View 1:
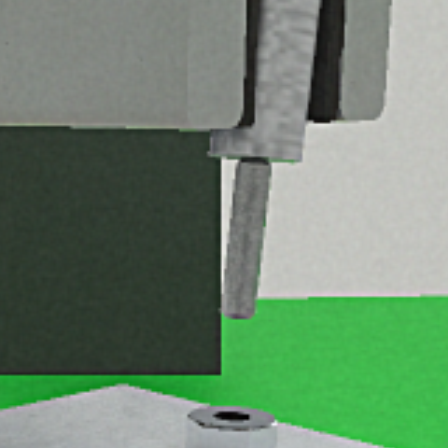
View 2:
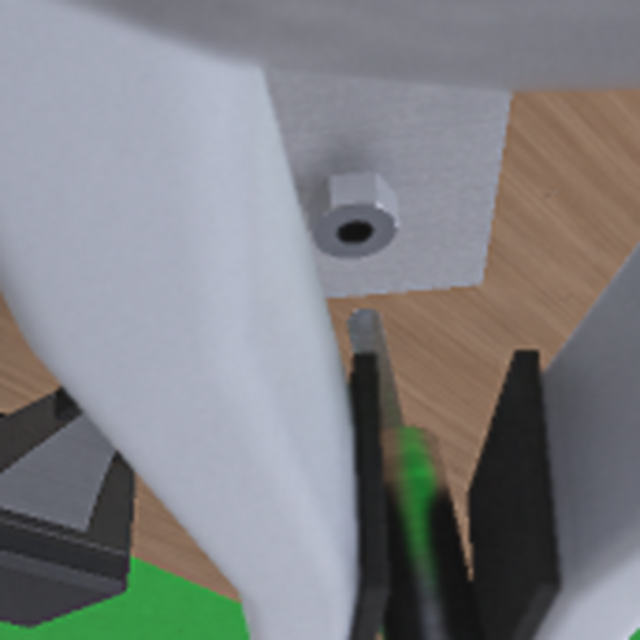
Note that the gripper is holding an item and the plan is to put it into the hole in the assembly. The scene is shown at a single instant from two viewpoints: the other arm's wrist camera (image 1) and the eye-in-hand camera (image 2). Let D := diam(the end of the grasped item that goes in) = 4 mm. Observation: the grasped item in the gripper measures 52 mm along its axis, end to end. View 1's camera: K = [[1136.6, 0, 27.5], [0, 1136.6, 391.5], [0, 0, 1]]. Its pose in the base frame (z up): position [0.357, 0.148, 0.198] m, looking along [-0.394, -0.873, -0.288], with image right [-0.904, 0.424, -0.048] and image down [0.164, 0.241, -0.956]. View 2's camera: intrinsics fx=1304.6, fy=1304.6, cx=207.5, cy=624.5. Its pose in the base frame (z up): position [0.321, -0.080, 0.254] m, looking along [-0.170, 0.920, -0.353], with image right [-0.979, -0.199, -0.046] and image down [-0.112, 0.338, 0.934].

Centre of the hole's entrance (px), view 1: (232, 416)
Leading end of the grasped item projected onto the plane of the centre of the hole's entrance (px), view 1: (231, 416)
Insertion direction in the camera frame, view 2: [-0.04, -0.93, 0.36]
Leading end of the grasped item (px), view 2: (362, 315)
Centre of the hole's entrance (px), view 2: (354, 232)
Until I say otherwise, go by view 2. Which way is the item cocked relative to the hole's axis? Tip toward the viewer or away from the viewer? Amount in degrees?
0.1 degrees away
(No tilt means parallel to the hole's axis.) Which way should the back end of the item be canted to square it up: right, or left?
It should be canted left.
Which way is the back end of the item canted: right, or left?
It's canted right.
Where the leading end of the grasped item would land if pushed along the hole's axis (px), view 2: (355, 231)
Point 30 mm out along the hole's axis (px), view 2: (375, 457)
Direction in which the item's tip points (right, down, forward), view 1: [-0.08, 0.98, 0.16]
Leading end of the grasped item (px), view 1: (236, 318)
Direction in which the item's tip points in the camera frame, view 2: [-0.13, -0.92, 0.37]
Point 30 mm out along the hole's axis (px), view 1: (246, 155)
